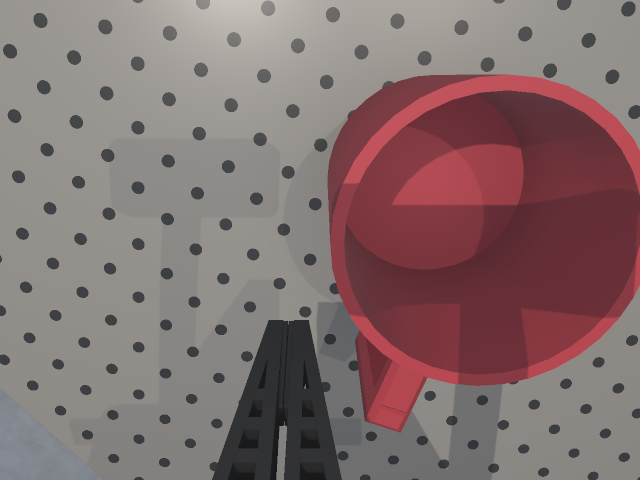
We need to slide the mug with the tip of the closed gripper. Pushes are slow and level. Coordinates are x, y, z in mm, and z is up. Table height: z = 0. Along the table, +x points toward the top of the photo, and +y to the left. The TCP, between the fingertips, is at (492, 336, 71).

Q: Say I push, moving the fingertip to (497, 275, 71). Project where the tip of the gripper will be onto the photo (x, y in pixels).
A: (497, 317)

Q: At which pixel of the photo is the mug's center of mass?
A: (440, 215)

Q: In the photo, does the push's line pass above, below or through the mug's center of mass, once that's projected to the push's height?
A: Below it

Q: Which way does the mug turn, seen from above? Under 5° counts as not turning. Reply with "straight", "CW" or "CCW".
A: CCW

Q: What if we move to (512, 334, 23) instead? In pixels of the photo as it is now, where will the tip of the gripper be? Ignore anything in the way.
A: (299, 222)

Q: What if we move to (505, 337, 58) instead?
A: (288, 275)

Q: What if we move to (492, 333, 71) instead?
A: (297, 330)

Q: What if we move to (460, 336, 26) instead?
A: (297, 352)
